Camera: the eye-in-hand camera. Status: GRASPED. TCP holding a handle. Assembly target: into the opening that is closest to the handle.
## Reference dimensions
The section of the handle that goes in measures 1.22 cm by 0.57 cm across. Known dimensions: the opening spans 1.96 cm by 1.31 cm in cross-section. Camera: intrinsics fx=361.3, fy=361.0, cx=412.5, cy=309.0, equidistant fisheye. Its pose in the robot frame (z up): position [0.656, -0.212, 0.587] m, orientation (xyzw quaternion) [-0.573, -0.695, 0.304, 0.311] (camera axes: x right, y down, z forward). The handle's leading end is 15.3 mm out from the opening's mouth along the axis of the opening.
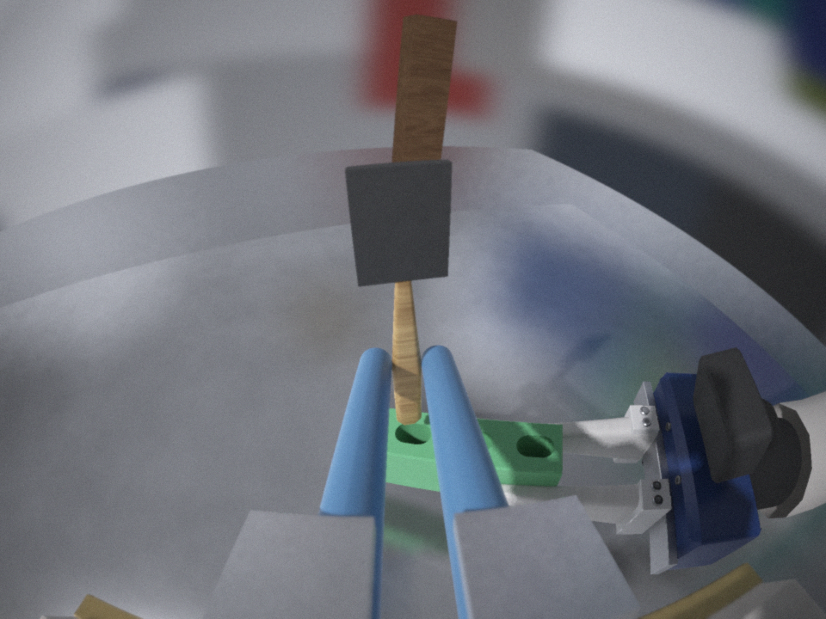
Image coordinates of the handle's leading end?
(409,421)
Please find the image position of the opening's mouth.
(412,433)
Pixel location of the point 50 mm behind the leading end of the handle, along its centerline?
(406,350)
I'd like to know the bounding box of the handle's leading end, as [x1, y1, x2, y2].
[401, 418, 416, 424]
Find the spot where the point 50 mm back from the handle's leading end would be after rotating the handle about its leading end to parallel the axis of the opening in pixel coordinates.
(391,348)
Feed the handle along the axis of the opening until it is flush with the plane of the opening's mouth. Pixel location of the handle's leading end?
(413,438)
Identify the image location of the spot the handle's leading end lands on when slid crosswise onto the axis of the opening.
(408,416)
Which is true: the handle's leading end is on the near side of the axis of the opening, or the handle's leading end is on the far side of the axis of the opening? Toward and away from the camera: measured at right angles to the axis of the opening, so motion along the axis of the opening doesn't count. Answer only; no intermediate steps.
near side
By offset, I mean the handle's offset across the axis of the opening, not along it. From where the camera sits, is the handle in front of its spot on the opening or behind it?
in front
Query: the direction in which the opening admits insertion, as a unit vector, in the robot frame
[0.00, 0.22, -0.98]
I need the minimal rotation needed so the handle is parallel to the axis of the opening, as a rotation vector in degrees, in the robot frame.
[7, -1, 0]
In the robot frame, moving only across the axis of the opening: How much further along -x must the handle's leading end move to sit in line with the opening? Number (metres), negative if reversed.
0.0029
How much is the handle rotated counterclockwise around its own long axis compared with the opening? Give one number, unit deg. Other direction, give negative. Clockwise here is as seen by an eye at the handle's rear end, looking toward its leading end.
24.5
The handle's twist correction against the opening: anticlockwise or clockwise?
The twist correction is clockwise.
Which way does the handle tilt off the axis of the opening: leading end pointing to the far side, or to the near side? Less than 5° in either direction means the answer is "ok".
ok
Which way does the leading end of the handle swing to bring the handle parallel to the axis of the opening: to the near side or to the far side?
near side
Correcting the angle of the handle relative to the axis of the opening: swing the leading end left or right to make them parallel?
right
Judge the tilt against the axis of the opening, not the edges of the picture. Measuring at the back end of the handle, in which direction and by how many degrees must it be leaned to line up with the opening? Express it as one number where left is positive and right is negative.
+6.2°
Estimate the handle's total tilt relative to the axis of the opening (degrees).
7.1°
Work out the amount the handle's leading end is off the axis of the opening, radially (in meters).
0.0030 m
